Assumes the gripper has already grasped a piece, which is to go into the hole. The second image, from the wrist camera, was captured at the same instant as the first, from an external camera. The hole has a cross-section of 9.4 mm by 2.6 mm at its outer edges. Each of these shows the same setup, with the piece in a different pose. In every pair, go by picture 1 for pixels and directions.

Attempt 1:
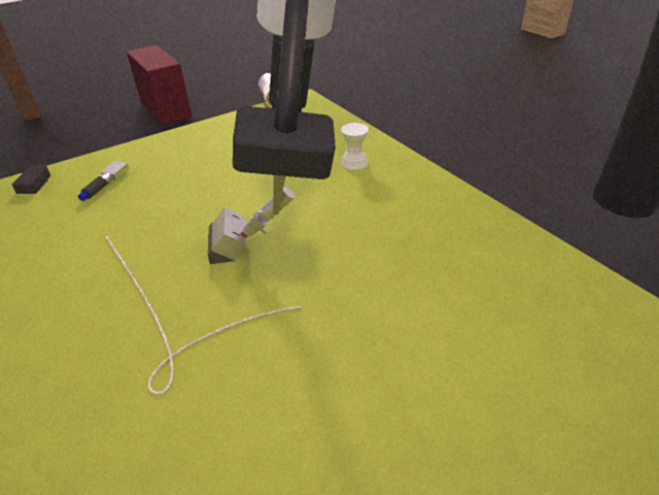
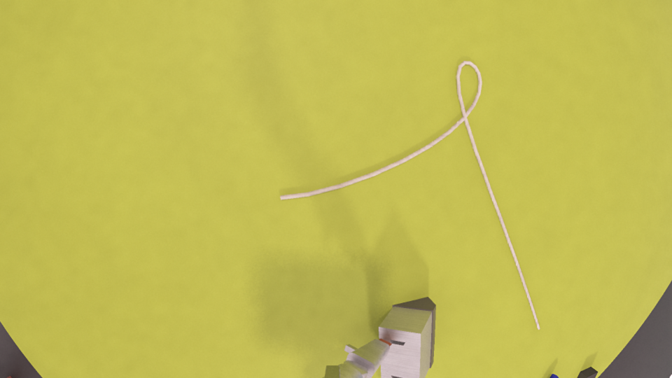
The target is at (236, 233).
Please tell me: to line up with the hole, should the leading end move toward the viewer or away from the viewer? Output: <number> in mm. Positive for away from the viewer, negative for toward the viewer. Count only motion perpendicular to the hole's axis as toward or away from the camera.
-3
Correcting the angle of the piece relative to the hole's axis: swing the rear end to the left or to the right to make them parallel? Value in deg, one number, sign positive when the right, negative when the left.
-7
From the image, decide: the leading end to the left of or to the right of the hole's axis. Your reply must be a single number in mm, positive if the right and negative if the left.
6
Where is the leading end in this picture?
(242, 235)
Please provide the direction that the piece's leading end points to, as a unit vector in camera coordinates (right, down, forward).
[-0.66, 0.52, 0.54]

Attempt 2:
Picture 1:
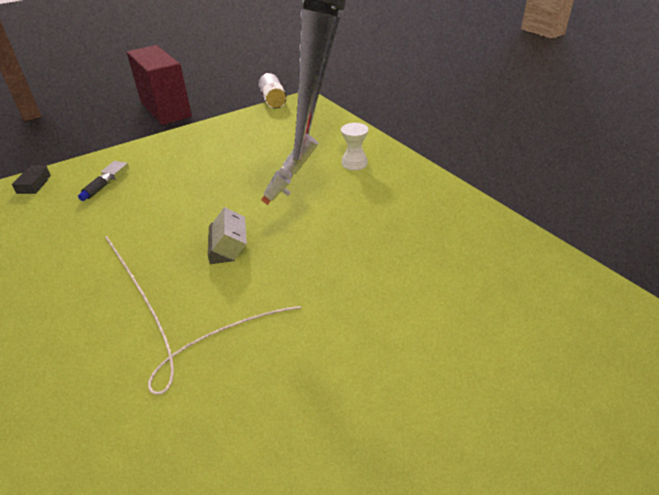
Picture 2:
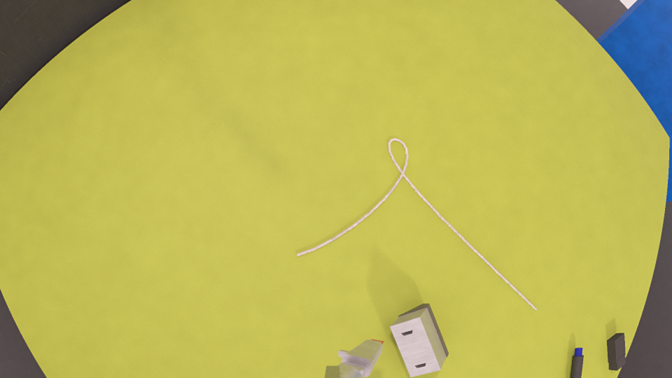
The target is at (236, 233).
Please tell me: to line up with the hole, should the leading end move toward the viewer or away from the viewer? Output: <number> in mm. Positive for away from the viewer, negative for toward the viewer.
16
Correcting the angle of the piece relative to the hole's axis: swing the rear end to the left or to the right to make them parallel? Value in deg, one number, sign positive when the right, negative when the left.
1
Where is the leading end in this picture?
(264, 202)
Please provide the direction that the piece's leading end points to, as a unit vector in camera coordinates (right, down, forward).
[-0.60, 0.69, 0.40]
